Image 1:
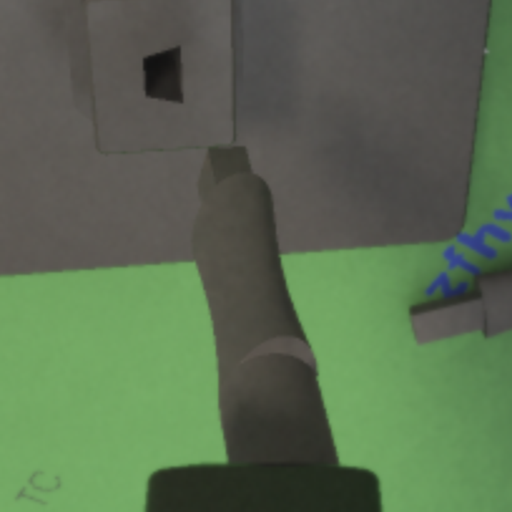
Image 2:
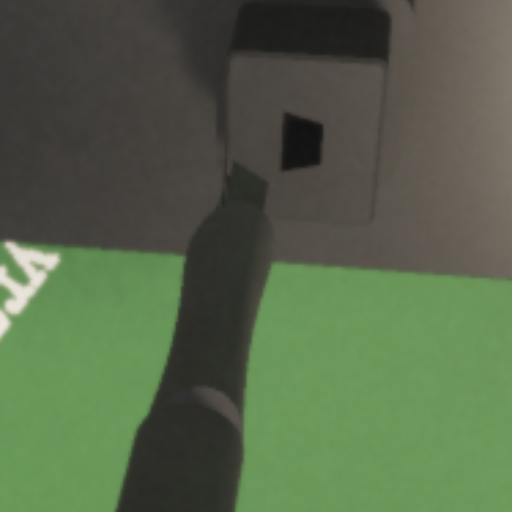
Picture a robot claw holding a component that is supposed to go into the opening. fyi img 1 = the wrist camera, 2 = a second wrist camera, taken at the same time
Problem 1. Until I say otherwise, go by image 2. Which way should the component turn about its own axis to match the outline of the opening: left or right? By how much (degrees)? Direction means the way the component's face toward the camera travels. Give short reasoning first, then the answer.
Across its tip, its midline runs from (223,187) to (261,200)
Matched to the opening, that would run from (222,192) to (262,195)
So it's rolled about 17° right
Answer: 17° left
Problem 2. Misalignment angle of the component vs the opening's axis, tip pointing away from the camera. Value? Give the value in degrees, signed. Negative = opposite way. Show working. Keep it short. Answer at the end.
Tip at (242,193)
30 mm back along its center line: (192,430)
If it were straight, that would be at (192,426)
The difference has a component of 3.7 px farther from the camera
At about 11.81 px/mm, that's 3.7 / 11.81 = 0.3 mm
Its back end leans asin(0.3 / 30) = 1° that way, so its tip points closer to the camera
Answer: -1
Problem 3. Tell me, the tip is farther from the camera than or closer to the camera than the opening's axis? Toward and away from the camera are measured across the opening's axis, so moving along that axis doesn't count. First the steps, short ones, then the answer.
Image 2: tip at (242,193), opening at (301,143)
Image 1: tip at (219,168), opening at (163,76)
Let g be the gap along the axis, d the offset away from image 2's camera, and s the offset to the right in image 2
s ≈ -4.2 mm
In image 2 it looks 4.6 mm out along the axis: 0.47 g + 0.88 d + 0.03 s = 4.6
In image 1 it looks 8.6 mm out along the axis: 0.45 g - 0.87 d - 0.21 s = 8.6
Solving: g = 13.5 mm, d = -1.9 mm
Answer: closer
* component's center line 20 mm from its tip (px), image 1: (247,298)
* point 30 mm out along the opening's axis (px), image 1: (192,251)
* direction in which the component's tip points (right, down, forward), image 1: [-0.13, -0.63, 0.77]
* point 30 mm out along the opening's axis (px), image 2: (270,338)
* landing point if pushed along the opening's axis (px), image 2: (259,115)
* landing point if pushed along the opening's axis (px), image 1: (204,96)
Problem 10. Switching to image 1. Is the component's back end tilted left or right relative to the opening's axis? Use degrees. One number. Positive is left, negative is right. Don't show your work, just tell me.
0
